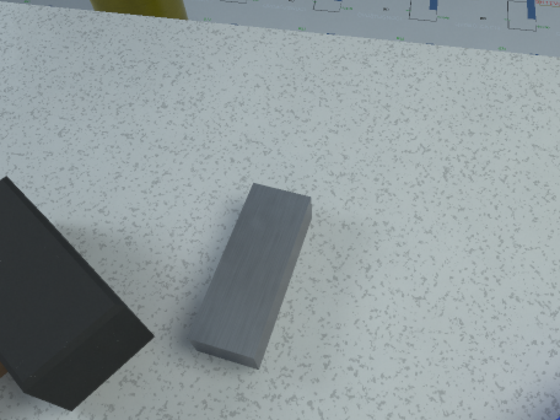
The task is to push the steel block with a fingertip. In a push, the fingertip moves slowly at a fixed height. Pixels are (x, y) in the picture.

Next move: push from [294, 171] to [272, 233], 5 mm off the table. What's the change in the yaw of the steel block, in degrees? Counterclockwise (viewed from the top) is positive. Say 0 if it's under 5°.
0
